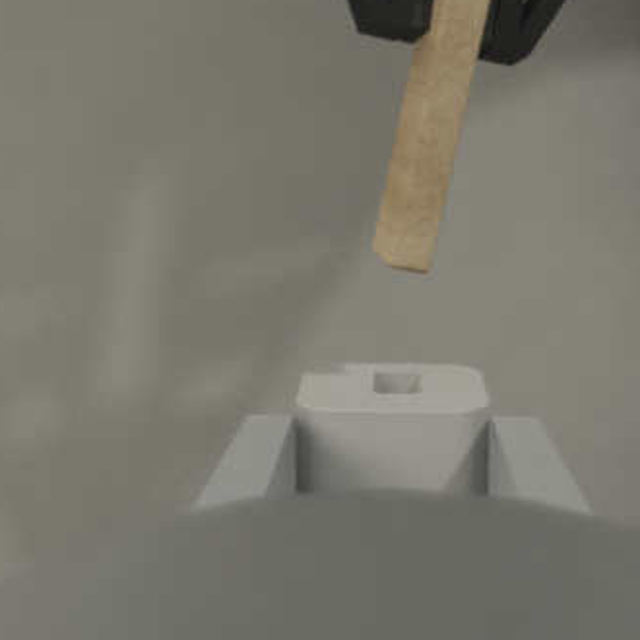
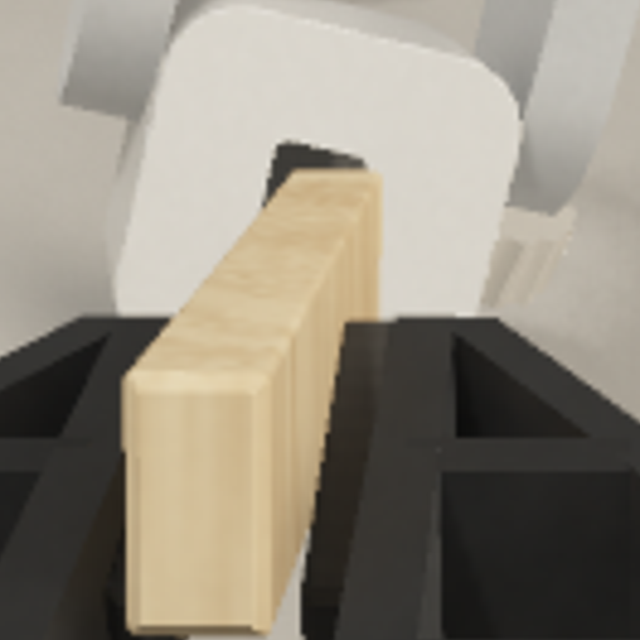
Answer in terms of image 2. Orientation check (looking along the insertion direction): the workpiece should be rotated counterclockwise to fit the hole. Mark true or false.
False
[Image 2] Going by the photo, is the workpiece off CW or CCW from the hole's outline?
It's off 13° CCW.
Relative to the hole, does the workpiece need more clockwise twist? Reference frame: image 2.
Yes.
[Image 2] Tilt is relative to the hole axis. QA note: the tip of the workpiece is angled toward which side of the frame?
Right
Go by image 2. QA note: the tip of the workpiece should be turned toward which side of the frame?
Left
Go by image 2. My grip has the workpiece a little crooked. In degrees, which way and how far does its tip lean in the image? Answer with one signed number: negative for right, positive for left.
-11°
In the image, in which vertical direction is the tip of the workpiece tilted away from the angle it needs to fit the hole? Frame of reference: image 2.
Down
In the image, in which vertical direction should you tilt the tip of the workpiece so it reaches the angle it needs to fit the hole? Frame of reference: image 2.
Up
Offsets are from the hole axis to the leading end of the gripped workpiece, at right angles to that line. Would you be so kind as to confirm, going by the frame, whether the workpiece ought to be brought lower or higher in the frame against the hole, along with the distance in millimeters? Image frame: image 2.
Lower, 1 mm
